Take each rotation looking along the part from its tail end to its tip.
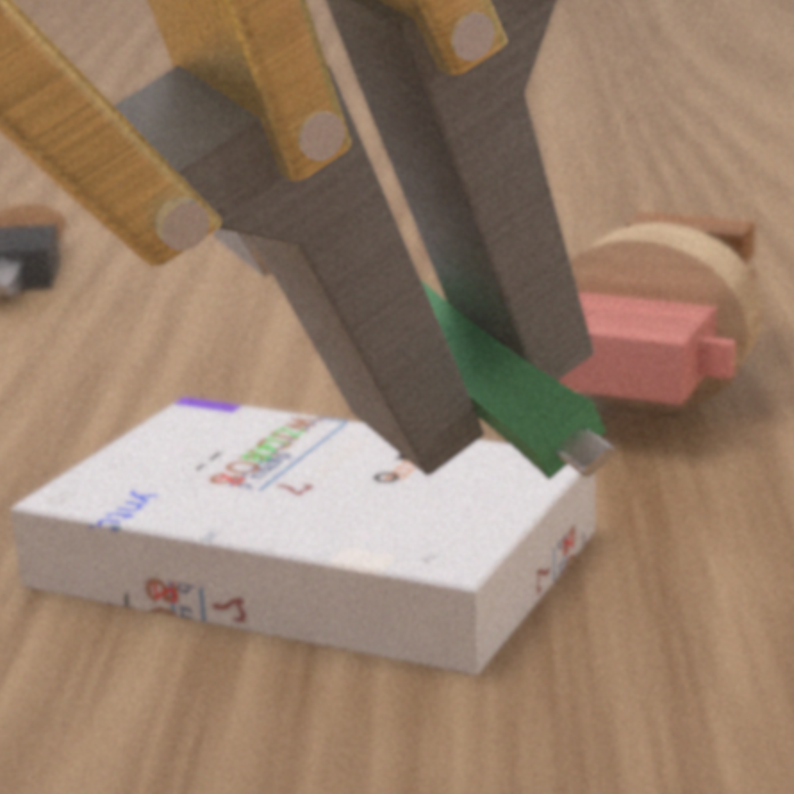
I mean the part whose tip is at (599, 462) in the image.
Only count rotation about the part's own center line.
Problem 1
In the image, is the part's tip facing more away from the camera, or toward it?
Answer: Toward
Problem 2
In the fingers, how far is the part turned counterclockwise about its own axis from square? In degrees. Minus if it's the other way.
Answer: -4.5
